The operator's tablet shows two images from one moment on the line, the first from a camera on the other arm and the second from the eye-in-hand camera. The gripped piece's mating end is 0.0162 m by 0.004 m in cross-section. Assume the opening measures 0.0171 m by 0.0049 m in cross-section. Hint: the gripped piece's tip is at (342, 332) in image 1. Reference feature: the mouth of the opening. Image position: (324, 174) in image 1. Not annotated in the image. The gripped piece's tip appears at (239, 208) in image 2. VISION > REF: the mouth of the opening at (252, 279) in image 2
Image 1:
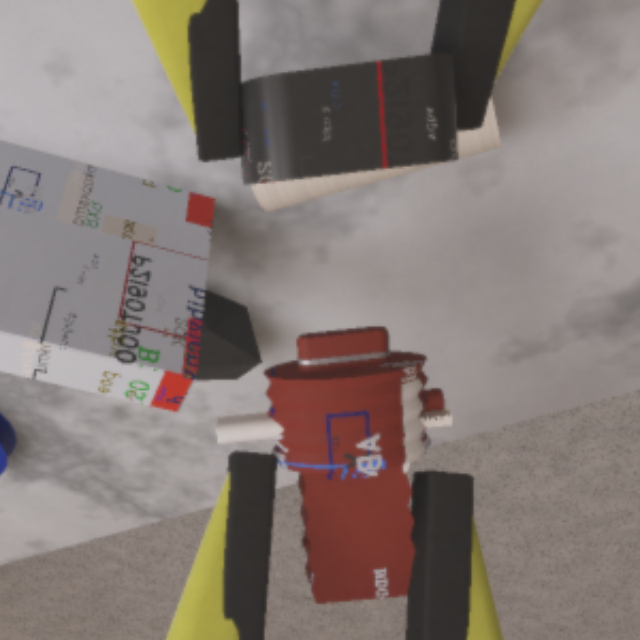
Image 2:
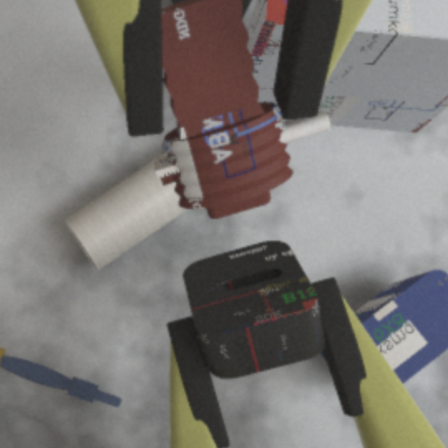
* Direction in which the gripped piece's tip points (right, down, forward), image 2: [0.30, 0.82, 0.48]
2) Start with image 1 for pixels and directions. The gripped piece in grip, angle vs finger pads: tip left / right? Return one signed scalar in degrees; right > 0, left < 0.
-12
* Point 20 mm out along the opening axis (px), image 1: (332, 284)
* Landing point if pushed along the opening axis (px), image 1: (330, 174)
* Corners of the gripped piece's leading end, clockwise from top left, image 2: (209, 214), (267, 197), (271, 203), (211, 220)
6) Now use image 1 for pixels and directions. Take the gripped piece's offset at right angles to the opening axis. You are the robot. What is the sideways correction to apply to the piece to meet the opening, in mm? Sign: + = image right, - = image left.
-1.0 mm
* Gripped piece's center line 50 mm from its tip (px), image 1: (360, 586)
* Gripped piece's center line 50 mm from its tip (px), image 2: (191, 4)
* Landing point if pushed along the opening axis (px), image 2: (259, 294)
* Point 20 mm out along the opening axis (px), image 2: (238, 220)
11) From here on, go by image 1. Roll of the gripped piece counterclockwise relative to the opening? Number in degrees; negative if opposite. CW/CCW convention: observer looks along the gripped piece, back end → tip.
0
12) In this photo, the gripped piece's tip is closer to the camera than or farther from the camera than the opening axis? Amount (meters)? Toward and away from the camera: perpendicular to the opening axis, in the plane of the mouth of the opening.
Closer, 0.0077 m
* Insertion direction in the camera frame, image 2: [0.30, 0.81, 0.50]
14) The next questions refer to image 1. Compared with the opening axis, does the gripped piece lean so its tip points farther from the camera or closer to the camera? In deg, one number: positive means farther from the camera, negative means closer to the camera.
-1
